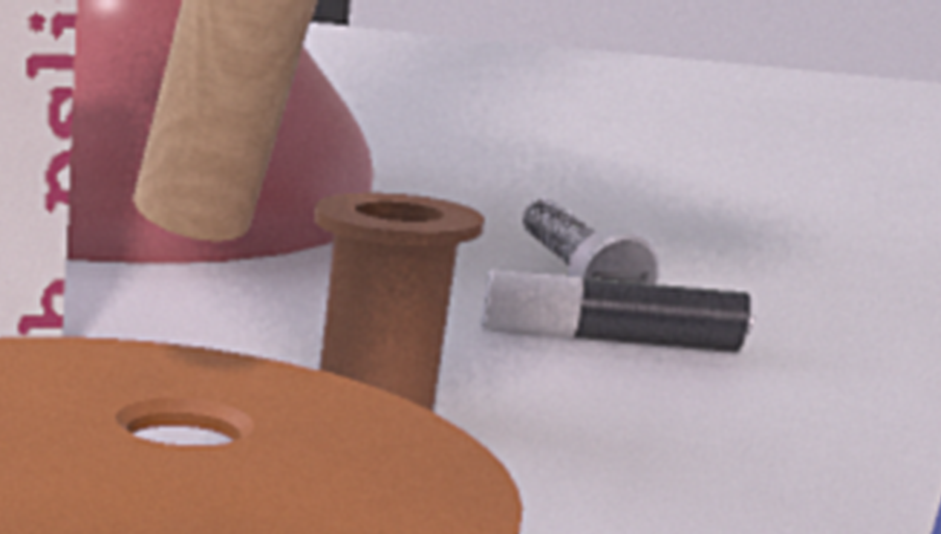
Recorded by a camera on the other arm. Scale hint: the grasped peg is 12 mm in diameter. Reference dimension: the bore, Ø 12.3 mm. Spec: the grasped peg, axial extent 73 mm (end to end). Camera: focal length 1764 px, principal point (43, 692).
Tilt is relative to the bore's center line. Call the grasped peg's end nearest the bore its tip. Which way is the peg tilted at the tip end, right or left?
Left
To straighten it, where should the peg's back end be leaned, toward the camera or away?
It should be leaned away from the camera.
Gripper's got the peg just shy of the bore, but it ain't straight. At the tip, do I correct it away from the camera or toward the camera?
Toward
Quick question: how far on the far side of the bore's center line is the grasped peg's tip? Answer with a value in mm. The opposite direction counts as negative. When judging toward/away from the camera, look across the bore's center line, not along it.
1
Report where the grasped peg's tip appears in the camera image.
(192, 210)
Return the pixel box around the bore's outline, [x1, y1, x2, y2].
[127, 401, 242, 440]
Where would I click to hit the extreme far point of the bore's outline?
(186, 402)
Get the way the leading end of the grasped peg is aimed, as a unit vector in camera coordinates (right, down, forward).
[-0.19, 0.73, 0.65]
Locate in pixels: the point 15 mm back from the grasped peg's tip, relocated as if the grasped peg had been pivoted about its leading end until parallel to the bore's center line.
(204, 54)
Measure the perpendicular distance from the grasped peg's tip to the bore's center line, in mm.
1
